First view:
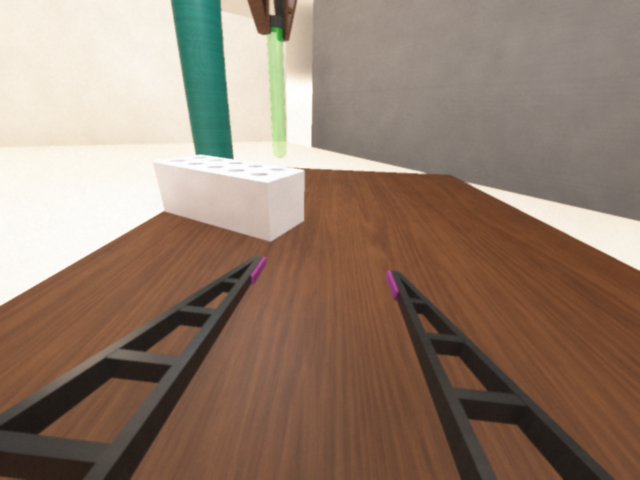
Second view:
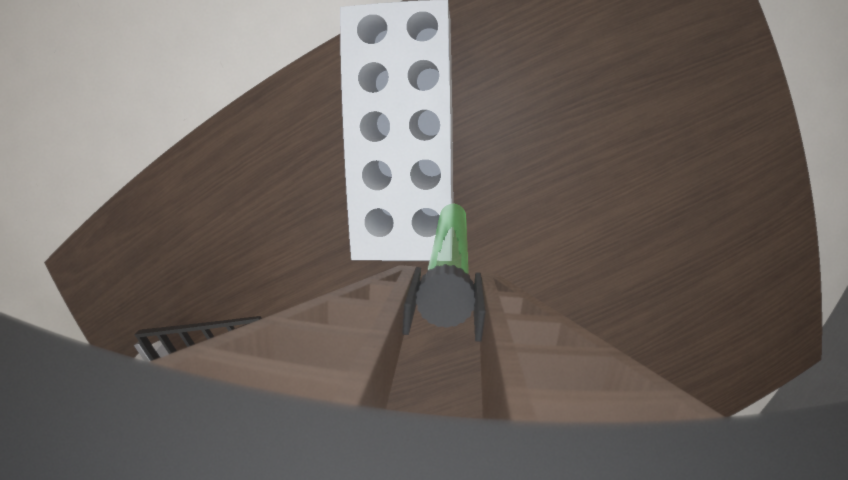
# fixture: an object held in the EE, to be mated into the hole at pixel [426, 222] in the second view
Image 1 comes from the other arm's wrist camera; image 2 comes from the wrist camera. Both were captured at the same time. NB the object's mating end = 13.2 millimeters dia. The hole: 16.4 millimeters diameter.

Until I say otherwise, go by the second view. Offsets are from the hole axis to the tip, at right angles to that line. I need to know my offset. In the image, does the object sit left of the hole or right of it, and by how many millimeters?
Right of it, 14.4 mm
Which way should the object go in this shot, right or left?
It should go left.
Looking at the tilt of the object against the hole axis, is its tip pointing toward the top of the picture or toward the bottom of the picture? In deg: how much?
down, 1°
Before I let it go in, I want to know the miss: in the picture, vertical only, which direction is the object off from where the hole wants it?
Up
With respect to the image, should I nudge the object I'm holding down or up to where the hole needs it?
down
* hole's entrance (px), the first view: x=277, y=169
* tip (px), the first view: x=280, y=157
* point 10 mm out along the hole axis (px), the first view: x=276, y=158
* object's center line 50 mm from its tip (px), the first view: x=277, y=100
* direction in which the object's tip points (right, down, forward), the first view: [-0.03, 0.90, 0.42]
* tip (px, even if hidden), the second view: x=453, y=213
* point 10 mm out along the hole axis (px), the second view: x=425, y=227
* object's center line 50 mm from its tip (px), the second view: x=450, y=241
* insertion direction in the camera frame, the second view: [0.08, -0.29, 0.95]
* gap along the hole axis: 8.3 mm
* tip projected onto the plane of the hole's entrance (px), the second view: x=453, y=210
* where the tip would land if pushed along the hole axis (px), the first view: x=280, y=166
